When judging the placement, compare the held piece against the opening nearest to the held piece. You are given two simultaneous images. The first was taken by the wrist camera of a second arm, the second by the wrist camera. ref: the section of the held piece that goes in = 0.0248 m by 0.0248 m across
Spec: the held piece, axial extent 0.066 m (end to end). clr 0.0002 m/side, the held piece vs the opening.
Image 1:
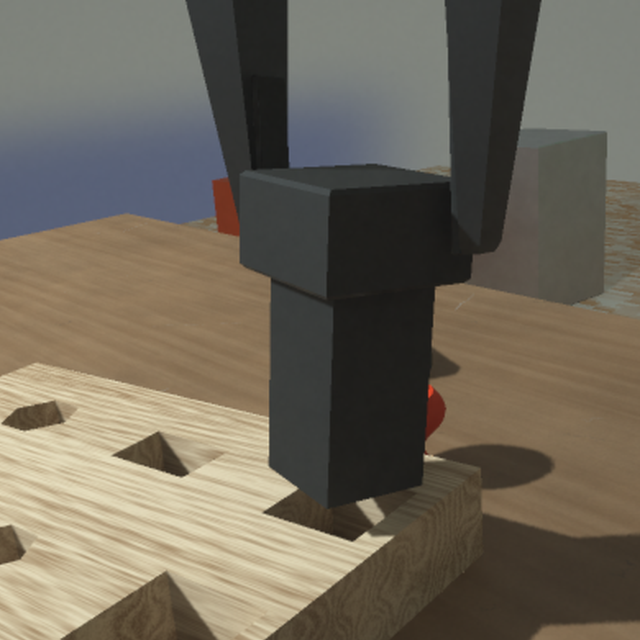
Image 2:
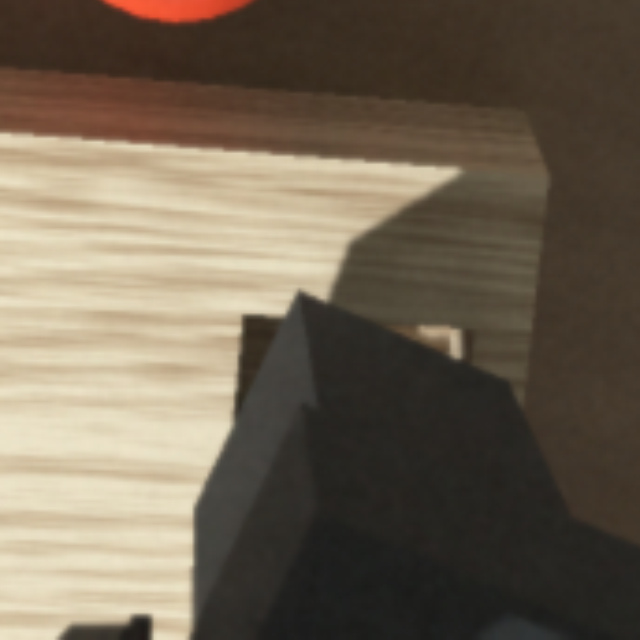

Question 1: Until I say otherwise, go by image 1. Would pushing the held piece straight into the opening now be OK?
Not yet. Swing the held piece's back end 6° to the left and 2° nearer to the camera, pivoting on its tip. Roll it 20° anticlockwise, as seen from its back end. Move the held piece 1.4 mm to the left and 1.4 mm nearer to the camera. Then push it straight in.
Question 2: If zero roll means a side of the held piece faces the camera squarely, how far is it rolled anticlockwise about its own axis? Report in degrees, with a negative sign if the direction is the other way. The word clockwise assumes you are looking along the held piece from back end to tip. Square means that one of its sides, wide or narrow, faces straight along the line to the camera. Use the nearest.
34
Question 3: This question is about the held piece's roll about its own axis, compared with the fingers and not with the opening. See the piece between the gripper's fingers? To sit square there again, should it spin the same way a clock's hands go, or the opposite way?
It should spin the opposite way to a clock's hands, by 26°.
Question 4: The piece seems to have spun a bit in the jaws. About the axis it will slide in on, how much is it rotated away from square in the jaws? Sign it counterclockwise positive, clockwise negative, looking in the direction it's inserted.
-26°
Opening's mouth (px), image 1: (339, 502)
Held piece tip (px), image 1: (344, 475)
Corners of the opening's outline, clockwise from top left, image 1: (261, 512), (328, 469), (417, 492), (352, 542)
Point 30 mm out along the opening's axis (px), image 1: (329, 378)
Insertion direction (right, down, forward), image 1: [0.09, 0.93, 0.35]
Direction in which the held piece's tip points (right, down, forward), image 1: [-0.01, 0.95, 0.32]
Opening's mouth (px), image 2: (347, 432)
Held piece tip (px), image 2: (352, 442)
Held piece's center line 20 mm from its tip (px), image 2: (371, 531)
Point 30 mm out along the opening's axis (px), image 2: (352, 595)
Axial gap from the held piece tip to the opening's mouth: 5.9 mm
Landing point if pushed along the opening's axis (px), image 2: (351, 415)
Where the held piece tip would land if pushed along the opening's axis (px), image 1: (345, 499)
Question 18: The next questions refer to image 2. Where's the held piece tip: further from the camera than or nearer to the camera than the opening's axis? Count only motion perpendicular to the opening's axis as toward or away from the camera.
Nearer
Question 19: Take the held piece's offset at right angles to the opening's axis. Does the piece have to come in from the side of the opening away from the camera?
No
